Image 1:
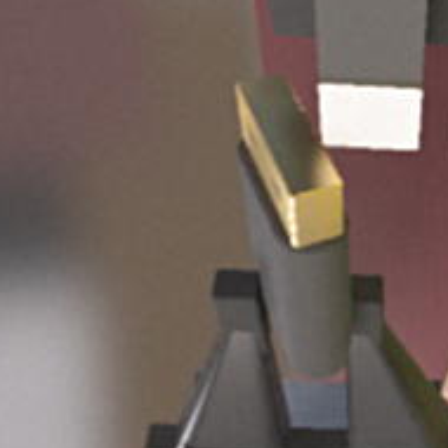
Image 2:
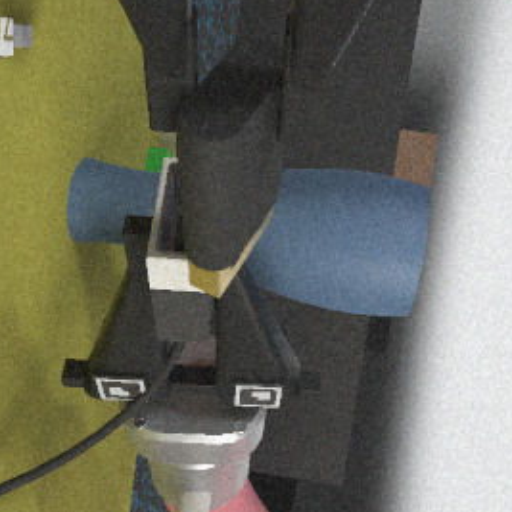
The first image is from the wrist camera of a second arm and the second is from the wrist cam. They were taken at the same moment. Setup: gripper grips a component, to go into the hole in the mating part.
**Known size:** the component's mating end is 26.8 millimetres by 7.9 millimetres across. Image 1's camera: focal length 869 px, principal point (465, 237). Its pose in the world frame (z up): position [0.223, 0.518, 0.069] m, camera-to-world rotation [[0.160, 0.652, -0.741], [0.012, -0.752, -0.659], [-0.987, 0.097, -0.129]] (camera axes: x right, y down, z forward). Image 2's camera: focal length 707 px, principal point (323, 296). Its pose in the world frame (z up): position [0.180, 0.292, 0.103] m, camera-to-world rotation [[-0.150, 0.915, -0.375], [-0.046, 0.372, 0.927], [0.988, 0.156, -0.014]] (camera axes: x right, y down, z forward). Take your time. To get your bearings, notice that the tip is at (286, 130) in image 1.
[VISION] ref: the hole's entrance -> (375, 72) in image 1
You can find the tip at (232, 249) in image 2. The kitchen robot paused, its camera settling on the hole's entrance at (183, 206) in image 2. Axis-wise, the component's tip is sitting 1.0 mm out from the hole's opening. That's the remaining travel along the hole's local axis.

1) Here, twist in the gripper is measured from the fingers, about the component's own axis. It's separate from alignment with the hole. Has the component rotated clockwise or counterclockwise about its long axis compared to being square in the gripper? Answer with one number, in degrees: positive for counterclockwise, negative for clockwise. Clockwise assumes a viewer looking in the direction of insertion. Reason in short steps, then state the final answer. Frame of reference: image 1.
Across its tip, its midline runs from (261, 136) to (311, 124)
Square in the fingers, that would run from (260, 129) to (312, 131)
So it's rolled about 25° clockwise
Final answer: -25
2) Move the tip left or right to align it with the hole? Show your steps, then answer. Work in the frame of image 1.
Tip at (286, 130), hole at (375, 72)
Gap along the axis ≈ 1.0 mm
Pushed straight in, it lands at (286, 125)
Its miss has a component of 91.4 px left
Scale that way ≈ 6.51 px/mm
Offset = 91.4 / 6.51 = 14.0 mm
Final answer: Right
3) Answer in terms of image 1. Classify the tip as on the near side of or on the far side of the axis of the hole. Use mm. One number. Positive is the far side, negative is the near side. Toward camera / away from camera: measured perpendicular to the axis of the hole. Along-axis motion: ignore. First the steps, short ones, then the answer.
Image 1: tip at (286, 130), hole at (375, 72)
Image 2: tip at (232, 249), hole at (183, 206)
Let g be the gap along the axis, d the offset away from image 1's camera, and s the offset to the right in image 1
s ≈ -14.0 mm
In image 1 it looks 9.0 mm out along the axis: 0.73 g - 0.68 d - 0.05 s = 9.0
In image 2 it looks -10.3 mm out along the axis: 0.66 g + 0.73 d + 0.19 s = -10.3
Solving: g = 0.9 mm, d = -11.3 mm
Final answer: -11.3
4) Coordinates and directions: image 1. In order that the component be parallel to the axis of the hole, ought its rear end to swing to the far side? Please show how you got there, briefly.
Tip at (286, 130)
50 mm back along its center line: (303, 319)
If it were straight, that would be at (305, 306)
The difference has a component of 13.4 px to the near side
At about 4.35 px/mm, that's 13.4 / 4.35 = 3.1 mm
Its rear end leans asin(3.1 / 50) = 4° that way, so its tip points to the far side
Final answer: Yes
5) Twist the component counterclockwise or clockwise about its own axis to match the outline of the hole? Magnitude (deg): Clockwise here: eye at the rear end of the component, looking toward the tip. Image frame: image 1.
25 degrees counterclockwise
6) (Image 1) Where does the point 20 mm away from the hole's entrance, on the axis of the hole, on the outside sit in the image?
(374, 156)
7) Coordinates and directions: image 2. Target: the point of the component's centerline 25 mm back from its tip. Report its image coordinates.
(234, 180)
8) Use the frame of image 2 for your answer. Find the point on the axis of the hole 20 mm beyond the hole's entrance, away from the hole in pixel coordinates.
(180, 147)
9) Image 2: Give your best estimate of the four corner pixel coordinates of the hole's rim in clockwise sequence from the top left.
(172, 164), (206, 167), (196, 252), (159, 249)
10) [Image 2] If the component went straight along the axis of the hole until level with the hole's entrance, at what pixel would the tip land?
(232, 251)
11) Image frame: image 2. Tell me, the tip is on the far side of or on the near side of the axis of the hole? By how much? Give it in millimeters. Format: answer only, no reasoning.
13.9 mm to the near side
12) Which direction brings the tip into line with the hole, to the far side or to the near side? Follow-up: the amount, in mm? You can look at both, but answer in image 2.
13.9 mm to the far side
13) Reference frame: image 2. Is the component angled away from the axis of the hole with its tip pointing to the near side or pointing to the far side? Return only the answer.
Far side
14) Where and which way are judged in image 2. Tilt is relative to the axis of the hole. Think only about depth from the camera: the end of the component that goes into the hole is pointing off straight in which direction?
Away from the camera
